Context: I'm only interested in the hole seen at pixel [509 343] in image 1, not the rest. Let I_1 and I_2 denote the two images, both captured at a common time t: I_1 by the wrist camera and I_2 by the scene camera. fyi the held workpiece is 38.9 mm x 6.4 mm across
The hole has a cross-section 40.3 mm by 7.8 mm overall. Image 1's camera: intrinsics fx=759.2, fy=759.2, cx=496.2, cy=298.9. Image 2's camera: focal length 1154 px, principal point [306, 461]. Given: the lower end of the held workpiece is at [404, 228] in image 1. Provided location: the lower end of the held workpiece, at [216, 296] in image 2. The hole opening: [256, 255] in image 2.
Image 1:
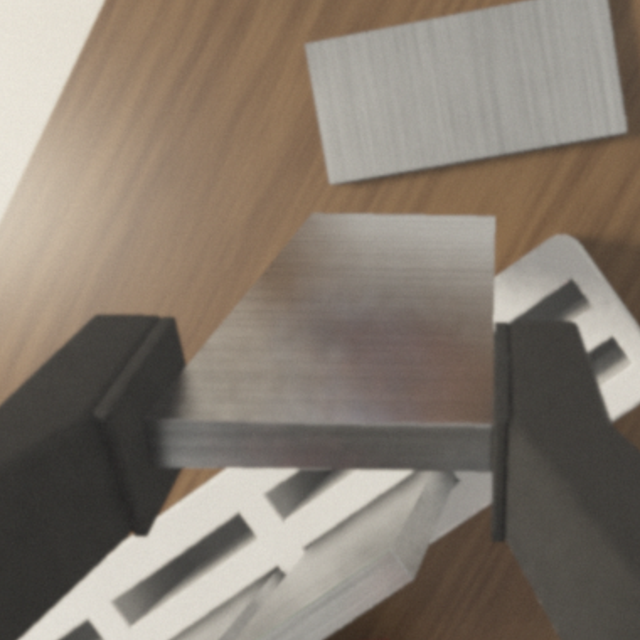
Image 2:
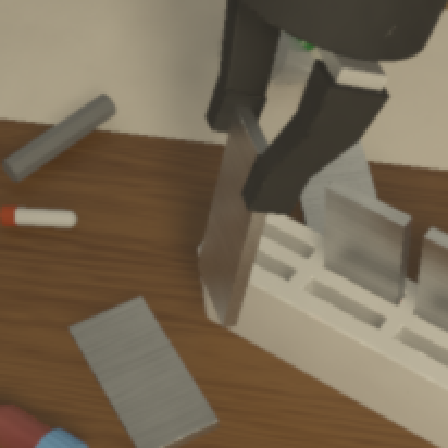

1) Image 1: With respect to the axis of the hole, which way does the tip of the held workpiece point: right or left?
left
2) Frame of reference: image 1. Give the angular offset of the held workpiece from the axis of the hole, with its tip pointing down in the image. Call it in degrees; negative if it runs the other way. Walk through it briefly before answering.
Tip at [404, 228]
50 mm back along its center line: [367, 324]
If it were straight, that would be at [335, 227]
The difference has a component of 98.2 px down in the image
At about 6.6 px/mm, that's 98.2 / 6.6 = 14.9 mm
Its tail end leans asin(14.9 / 50) = 17° that way, so its tip points up in the image
Final answer: -17
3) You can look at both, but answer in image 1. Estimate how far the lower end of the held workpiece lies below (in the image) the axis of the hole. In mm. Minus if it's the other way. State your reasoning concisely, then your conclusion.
Tip at [404, 228], hole at [509, 343]
Gap along the axis ≈ 8.1 mm
Pushed straight in, it lands at [411, 229]
Its miss has a component of 114.2 px up in the image
Scale that way ≈ 4.43 px/mm
Offset = 114.2 / 4.43 = 25.8 mm
Final answer: -25.8
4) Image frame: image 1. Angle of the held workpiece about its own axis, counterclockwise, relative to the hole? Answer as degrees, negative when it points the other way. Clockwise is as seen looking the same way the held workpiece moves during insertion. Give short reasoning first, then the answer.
Across its tip, its midline runs from [313, 227] to [494, 230]
Matched to the hole, that would run from [335, 279] to [476, 175]
So it's rolled about 37° clockwise
Final answer: -37
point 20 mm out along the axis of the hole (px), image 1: [502, 358]
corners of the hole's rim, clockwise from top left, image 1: [427, 380], [572, 278], [592, 306], [447, 407]
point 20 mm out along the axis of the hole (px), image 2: [254, 226]
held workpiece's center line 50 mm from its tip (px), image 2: [239, 205]
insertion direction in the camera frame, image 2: [0.01, 0.51, 0.86]
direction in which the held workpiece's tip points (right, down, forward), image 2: [-0.25, 0.63, 0.73]
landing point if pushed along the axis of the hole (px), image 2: [217, 307]
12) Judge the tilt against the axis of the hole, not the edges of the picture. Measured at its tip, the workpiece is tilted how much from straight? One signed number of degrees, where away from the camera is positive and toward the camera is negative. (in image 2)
-9°
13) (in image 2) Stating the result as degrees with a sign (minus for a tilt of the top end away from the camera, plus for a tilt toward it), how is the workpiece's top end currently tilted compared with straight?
-9°
